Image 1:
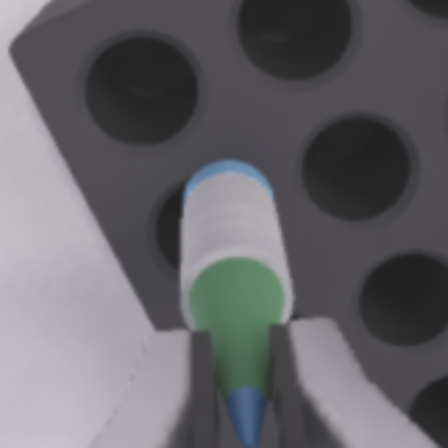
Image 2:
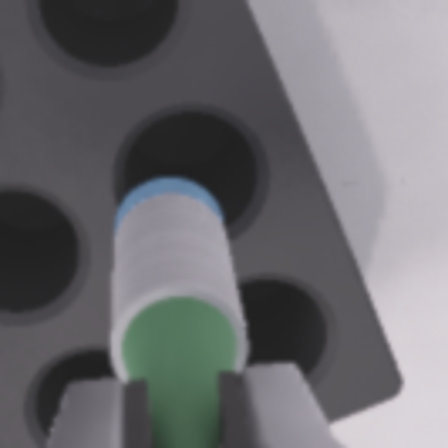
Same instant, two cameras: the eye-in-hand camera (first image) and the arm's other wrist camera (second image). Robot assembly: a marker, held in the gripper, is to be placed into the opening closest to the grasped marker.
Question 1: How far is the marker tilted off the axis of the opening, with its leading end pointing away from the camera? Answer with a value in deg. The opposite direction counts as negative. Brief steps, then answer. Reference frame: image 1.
Leading end at (228, 201)
50 mm back along its center line: (238, 315)
If it were straight, that would be at (238, 315)
The difference has a component of 0.0 px away from the camera
At about 6.05 px/mm, that's 0.0 / 6.05 = 0.0 mm
Its rear end leans asin(0.0 / 50) = 0° that way
Final answer: 0
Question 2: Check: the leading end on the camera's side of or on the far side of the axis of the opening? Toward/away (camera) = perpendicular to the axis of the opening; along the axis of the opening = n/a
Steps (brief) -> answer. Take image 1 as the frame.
Image 1: leading end at (228, 201), opening at (209, 234)
Image 2: leading end at (168, 227), opening at (191, 179)
Let g be the gap along the axis, d the offset away from image 1's camera, and s the offset to the right in image 1
s ≈ 3.9 mm
In image 1 it looks -6.3 mm out along the axis: 0.37 g + 0.93 d - 0.02 s = -6.3
In image 2 it looks 7.1 mm out along the axis: 0.31 g - 0.95 d - 0.09 s = 7.1
Solving: g = 1.6 mm, d = -7.3 mm
Final answer: camera's side
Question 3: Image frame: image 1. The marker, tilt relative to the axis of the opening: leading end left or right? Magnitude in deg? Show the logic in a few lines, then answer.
Leading end at (228, 201)
50 mm back along its center line: (238, 315)
If it were straight, that would be at (238, 315)
The difference has a component of 0.0 px left
At about 6.78 px/mm, that's 0.0 / 6.78 = 0.0 mm
Its rear end leans asin(0.0 / 50) = 0° that way
Final answer: 0°
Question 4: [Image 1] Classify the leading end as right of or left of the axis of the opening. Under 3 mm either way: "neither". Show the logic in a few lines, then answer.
Leading end at (228, 201), opening at (209, 234)
Gap along the axis ≈ 1.7 mm
Pushed straight in, it lands at (227, 198)
Its miss has a component of 20.3 px right
Scale that way ≈ 5.15 px/mm
Offset = 20.3 / 5.15 = 3.9 mm
Final answer: right
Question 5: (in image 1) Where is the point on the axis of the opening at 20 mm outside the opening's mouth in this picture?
(211, 275)
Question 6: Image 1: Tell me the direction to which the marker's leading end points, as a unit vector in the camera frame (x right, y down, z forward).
[-0.06, -0.46, 0.89]
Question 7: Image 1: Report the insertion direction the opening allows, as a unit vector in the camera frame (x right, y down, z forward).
[-0.06, -0.46, 0.89]
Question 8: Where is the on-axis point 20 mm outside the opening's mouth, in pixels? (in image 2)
(197, 221)
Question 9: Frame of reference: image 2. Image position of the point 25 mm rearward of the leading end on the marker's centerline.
(174, 288)
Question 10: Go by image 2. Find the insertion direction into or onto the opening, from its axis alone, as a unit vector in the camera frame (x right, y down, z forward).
[-0.06, -0.46, 0.89]
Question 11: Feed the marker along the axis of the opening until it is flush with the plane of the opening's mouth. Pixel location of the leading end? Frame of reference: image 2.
(168, 224)
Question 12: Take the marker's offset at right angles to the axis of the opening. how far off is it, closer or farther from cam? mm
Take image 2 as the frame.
farther, 7.0 mm
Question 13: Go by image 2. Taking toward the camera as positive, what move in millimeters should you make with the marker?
7.0 mm
